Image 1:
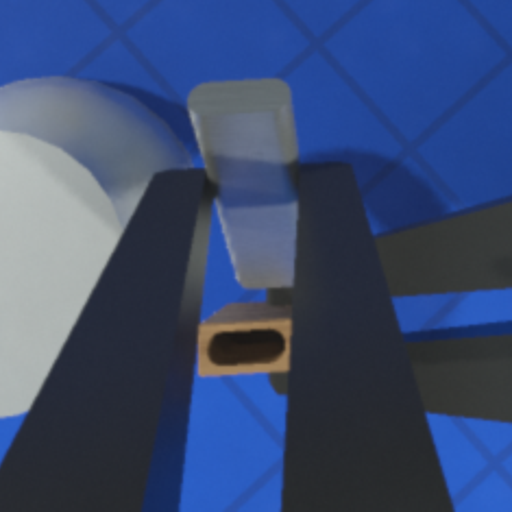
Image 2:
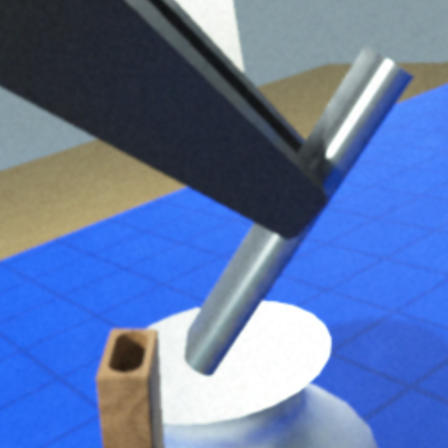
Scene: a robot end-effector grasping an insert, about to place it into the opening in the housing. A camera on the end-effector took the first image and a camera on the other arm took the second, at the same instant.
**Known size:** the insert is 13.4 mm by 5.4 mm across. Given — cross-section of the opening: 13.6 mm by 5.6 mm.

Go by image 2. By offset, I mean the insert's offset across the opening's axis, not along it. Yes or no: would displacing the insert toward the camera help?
No
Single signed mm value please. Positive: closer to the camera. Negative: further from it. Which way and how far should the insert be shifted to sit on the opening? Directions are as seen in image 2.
-7.0
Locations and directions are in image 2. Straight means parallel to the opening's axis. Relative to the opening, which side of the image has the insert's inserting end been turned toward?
Left
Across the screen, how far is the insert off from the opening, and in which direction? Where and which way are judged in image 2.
11.4 mm to the right
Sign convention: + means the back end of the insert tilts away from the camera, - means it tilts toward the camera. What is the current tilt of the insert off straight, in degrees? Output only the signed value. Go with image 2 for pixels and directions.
-4
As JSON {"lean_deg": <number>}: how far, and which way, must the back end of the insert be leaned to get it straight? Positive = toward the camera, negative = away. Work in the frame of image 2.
{"lean_deg": -4}
